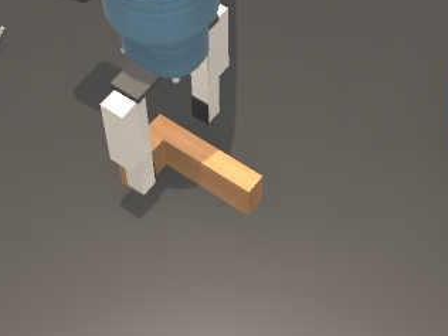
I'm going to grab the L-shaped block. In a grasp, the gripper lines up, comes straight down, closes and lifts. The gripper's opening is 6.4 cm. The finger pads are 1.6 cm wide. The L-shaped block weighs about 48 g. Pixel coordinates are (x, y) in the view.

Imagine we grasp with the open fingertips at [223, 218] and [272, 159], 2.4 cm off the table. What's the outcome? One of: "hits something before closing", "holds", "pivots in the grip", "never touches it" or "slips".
holds
